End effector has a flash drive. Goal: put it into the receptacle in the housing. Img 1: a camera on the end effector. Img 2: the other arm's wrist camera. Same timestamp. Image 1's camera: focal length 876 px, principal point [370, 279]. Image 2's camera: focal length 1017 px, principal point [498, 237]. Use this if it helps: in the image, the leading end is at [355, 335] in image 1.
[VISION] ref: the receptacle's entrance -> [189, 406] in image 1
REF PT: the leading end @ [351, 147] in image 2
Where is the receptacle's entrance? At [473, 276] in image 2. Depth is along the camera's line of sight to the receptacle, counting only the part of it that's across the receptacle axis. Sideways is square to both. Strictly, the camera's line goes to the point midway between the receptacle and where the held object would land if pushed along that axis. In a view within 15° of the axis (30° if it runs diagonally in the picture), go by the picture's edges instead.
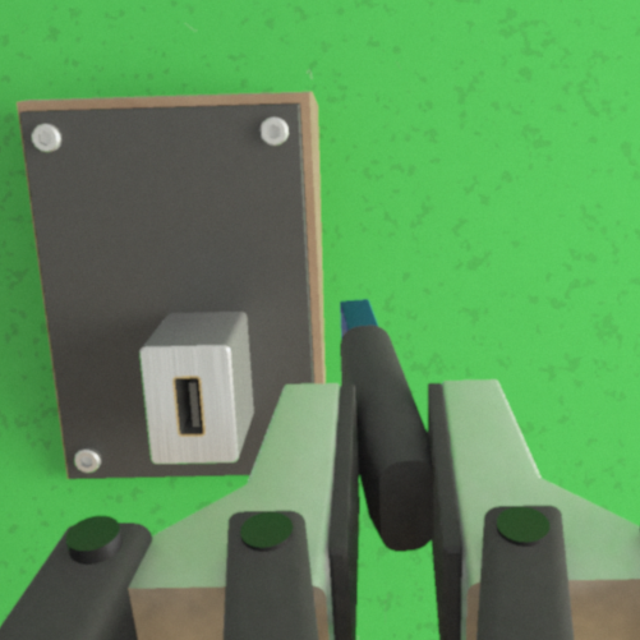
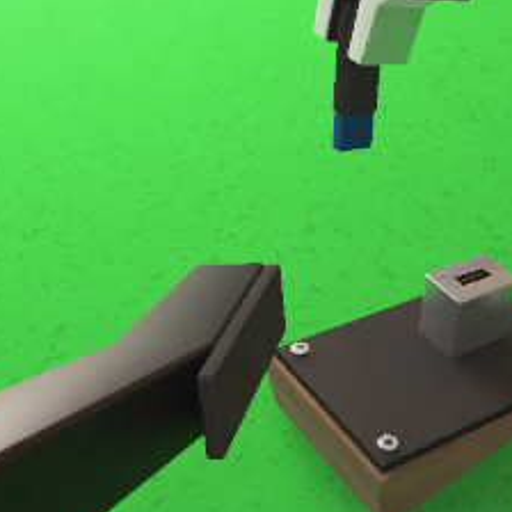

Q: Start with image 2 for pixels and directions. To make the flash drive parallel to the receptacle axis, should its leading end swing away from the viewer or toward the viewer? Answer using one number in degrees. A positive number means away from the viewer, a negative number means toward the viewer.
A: 10

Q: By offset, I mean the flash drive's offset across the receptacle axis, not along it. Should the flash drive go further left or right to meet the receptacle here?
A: right

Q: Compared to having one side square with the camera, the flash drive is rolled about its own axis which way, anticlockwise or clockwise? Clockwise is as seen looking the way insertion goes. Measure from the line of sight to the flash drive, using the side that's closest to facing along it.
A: Anticlockwise

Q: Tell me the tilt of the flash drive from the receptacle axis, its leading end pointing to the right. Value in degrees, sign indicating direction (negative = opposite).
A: 1

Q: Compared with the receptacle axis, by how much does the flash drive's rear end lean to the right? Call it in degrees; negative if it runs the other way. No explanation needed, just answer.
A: -1

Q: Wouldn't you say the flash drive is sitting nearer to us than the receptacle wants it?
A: No
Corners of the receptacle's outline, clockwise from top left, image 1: [174, 378], [199, 377], [204, 434], [179, 435]
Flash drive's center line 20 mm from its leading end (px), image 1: [373, 395]
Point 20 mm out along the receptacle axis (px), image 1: [165, 451]
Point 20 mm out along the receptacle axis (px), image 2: [482, 225]
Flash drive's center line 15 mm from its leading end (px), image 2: [355, 101]
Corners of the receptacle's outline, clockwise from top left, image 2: [453, 278], [482, 267], [492, 275], [462, 286]
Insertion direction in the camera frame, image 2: [-0.16, 0.83, 0.54]
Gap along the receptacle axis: 35.8 mm
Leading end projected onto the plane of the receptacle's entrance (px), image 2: [343, 242]
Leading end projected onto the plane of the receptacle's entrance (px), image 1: [360, 275]
